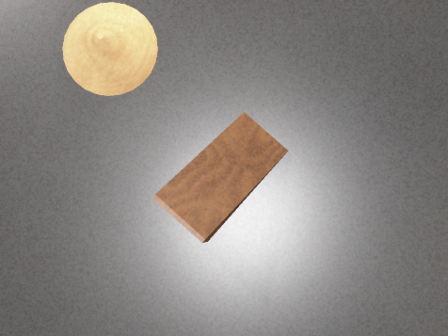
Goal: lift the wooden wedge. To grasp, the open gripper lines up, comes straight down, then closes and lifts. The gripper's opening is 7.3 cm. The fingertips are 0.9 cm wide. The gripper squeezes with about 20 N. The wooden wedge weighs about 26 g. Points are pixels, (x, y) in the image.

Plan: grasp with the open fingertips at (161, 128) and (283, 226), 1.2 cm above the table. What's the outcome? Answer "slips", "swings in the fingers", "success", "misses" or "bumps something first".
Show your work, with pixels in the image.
Way in: clear.
The fingers overlap it by 2.1 cm from their tips.
Width at the pads: 2.7 cm
Once gripped, the pads press on it head-on.
Weight: about 26 g
Center of mass: (212, 188), 0.7 cm horizontally from the middle of where it's gripped
The pads can hold that.
Answer: success
